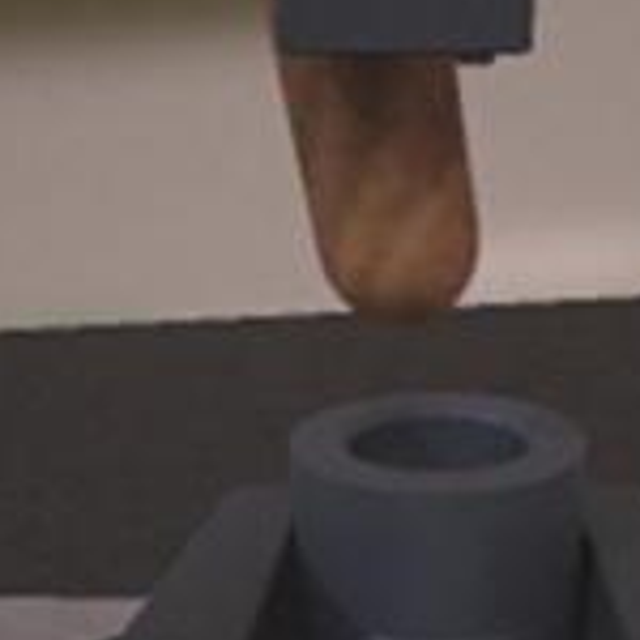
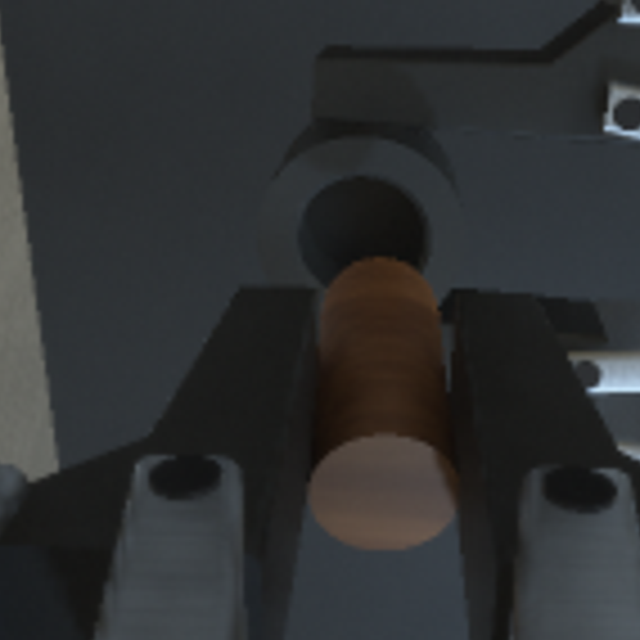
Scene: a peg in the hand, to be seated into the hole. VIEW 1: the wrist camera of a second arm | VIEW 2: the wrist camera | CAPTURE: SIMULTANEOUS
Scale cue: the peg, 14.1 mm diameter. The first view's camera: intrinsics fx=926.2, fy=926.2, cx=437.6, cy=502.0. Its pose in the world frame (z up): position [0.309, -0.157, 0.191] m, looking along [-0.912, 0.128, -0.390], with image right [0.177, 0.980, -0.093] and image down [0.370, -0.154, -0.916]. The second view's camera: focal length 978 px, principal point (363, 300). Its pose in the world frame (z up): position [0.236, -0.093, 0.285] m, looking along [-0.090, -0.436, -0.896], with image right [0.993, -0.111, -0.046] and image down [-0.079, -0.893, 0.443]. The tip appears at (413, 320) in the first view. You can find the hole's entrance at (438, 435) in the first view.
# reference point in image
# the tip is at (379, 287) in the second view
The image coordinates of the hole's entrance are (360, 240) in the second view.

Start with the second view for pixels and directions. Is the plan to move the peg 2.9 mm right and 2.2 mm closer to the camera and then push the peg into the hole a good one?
Not yet. That move goes the wrong way. Swing the peg's rear end 2 degrees left and 10 degrees closer to the camera, pivoting on its tip. Move the peg 2.9 mm left and 2.2 mm closer to the camera. Then slide it straight in.
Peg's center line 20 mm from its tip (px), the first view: (368, 77)
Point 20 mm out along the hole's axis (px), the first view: (438, 222)
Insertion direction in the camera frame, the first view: [0.00, 0.92, 0.40]
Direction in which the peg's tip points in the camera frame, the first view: [0.17, 0.89, 0.43]
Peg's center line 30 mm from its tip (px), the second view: (383, 437)
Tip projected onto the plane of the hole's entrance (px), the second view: (380, 257)
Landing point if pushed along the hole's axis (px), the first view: (414, 445)
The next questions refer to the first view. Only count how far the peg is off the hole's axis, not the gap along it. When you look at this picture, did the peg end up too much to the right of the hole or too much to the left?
left
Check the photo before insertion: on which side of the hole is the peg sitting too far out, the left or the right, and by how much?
The left, 2.2 mm
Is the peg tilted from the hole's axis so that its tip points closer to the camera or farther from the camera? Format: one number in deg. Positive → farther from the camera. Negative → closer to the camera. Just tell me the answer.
2
